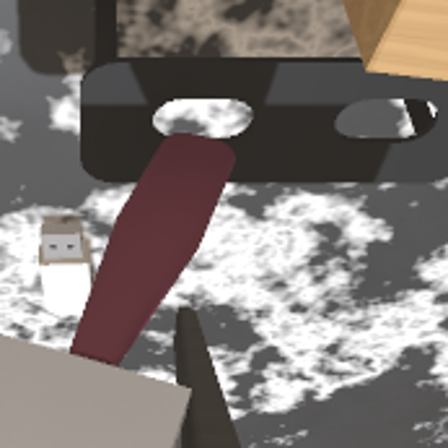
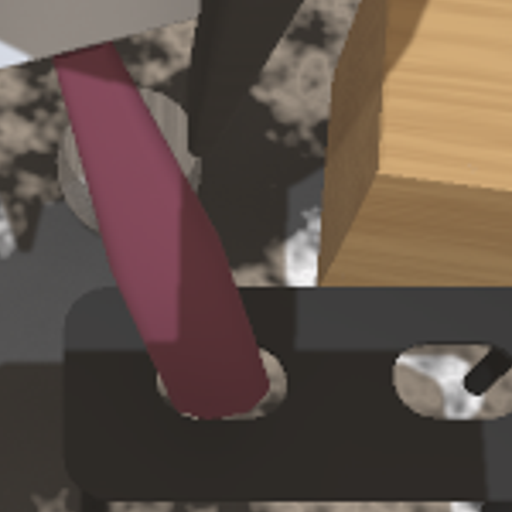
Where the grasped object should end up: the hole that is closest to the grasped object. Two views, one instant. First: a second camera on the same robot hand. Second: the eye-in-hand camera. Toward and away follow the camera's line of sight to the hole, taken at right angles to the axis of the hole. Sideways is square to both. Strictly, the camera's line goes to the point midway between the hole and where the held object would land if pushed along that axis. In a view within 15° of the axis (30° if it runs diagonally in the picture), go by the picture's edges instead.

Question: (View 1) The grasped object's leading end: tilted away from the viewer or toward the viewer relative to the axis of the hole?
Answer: Away
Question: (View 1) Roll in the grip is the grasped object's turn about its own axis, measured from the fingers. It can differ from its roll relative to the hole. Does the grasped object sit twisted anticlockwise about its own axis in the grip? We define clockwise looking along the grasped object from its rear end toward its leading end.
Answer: No
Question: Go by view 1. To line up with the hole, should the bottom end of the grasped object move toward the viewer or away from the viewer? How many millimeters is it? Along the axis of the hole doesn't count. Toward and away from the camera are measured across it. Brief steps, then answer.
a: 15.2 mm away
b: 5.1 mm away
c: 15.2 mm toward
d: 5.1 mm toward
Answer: View 1: leading end at [202, 145], hole at [203, 121]
View 2: leading end at [225, 405], hole at [222, 379]
Let g be the gap along the axis, d the offset away from view 1's camera, and s the offset to the right in view 1
s ≈ -0.8 mm
In view 1 it looks 5.0 mm out along the axis: 0.72 g + 0.69 d = 5.0
In view 2 it looks -3.7 mm out along the axis: 0.35 g - 0.79 d + 0.5 s = -3.7
Solving: g = 2.1 mm, d = 5.1 mm
=> d
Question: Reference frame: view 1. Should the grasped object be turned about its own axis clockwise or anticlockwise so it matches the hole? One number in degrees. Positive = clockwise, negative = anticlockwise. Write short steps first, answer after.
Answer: Across its leading end, its midline runs from [180, 140] to [223, 149]
Matched to the hole, that would run from [180, 140] to [223, 149]
So it's rolled about 0°
=> 0
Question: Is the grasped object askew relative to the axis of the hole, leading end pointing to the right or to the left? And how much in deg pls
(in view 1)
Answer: 16° right
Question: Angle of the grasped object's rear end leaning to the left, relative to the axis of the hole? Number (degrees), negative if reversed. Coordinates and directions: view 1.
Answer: 16
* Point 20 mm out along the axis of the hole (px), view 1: [212, 194]
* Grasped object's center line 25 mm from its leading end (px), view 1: [173, 201]
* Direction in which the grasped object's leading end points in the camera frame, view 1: [0.33, -0.40, 0.86]
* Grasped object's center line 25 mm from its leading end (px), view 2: [185, 306]
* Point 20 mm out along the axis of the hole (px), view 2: [239, 335]
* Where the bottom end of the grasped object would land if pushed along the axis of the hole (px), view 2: [224, 409]
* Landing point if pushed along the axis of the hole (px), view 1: [201, 138]
